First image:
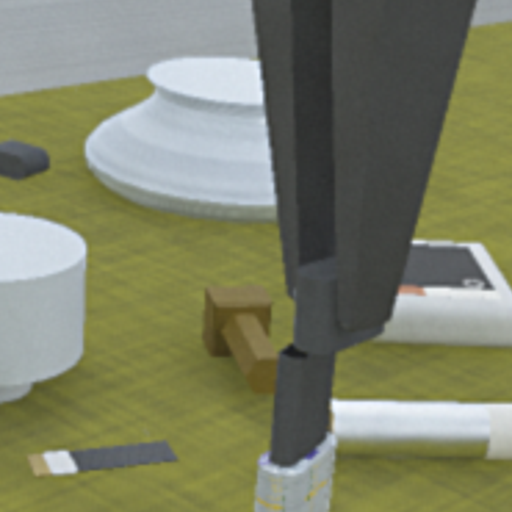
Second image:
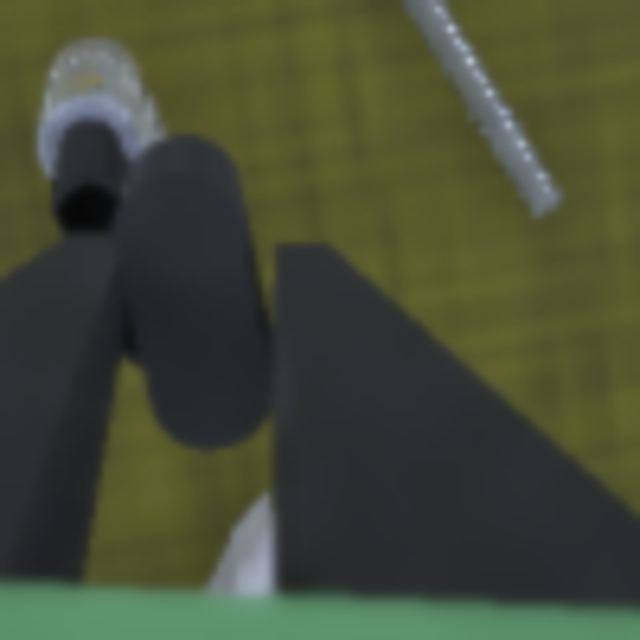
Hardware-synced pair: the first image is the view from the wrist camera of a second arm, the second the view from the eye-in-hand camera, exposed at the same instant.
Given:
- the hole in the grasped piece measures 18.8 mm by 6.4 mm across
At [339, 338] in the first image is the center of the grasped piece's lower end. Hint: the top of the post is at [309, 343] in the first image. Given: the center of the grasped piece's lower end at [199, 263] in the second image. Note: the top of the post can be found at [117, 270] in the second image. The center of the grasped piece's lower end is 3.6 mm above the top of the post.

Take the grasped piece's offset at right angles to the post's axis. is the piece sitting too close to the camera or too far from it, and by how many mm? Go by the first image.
too close to the camera, 4.1 mm

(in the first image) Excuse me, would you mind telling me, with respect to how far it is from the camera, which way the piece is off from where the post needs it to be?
Too near the camera

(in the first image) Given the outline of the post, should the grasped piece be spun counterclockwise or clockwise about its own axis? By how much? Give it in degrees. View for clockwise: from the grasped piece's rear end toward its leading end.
counterclockwise, 12°

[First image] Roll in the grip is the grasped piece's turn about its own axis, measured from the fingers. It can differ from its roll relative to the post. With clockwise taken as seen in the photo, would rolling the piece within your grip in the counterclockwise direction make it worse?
Yes

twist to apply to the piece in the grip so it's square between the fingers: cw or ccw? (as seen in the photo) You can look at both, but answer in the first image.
cw

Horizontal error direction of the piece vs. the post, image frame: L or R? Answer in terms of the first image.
R

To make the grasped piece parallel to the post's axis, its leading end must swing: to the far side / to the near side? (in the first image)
far side

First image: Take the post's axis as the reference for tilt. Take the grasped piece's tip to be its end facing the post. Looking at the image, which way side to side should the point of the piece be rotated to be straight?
Left

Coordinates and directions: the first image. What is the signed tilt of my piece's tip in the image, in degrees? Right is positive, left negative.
2°

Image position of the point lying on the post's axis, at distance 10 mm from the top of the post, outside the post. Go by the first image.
[313, 296]

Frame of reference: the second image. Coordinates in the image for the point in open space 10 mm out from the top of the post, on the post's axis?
[116, 304]

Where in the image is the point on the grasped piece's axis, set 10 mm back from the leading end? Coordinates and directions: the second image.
[195, 297]

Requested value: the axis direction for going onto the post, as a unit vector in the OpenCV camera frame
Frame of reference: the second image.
[-0.08, -0.24, 0.97]

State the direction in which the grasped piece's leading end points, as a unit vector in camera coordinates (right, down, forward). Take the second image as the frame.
[-0.01, -0.24, 0.97]

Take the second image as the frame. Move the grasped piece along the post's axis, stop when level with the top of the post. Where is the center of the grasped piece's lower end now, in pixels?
[197, 251]

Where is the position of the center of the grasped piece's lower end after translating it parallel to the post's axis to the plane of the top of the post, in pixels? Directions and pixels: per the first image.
[337, 355]

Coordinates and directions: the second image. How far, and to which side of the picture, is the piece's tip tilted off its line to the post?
4° to the right

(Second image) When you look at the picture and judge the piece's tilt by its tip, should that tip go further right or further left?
The tip should go further left.
